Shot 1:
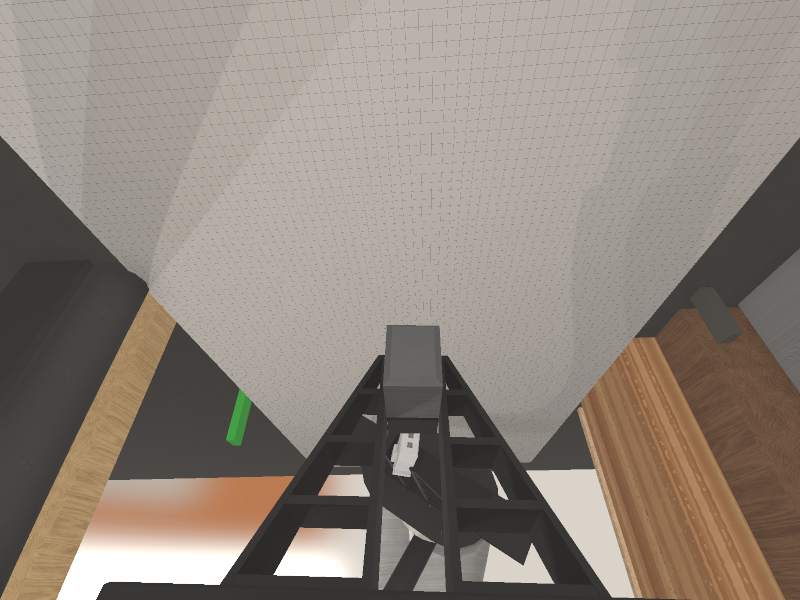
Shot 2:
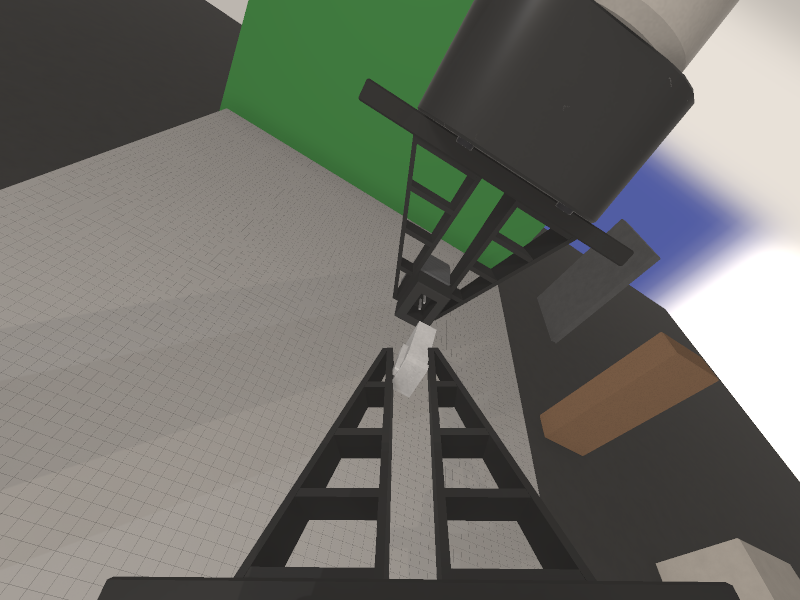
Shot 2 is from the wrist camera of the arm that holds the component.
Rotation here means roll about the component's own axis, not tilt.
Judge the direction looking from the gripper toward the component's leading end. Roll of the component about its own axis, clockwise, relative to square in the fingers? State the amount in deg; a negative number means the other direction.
25.8

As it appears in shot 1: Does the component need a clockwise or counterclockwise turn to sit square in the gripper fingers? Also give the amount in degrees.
25.8 deg clockwise
